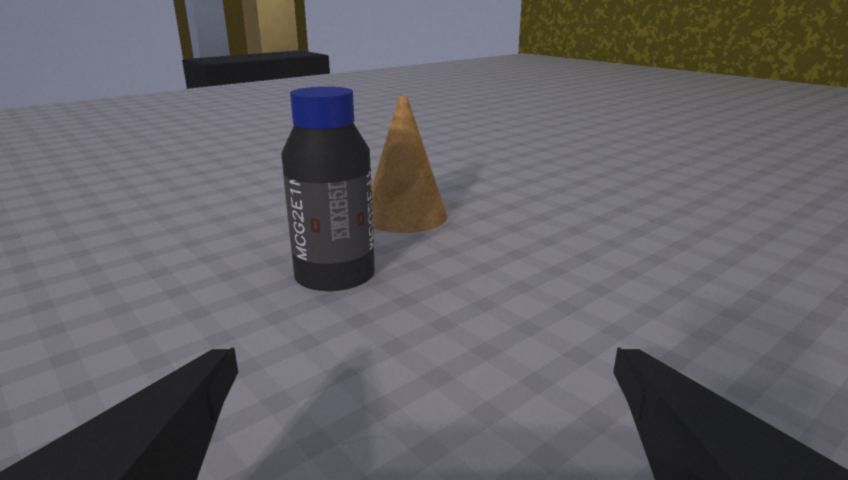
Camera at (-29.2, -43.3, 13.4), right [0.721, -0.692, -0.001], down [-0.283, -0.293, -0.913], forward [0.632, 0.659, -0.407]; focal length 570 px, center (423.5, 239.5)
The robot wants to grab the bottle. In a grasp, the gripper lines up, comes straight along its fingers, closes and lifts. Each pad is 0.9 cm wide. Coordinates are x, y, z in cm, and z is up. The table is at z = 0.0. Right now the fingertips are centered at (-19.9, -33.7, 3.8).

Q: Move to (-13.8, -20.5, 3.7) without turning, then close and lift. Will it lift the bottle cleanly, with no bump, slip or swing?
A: Yes
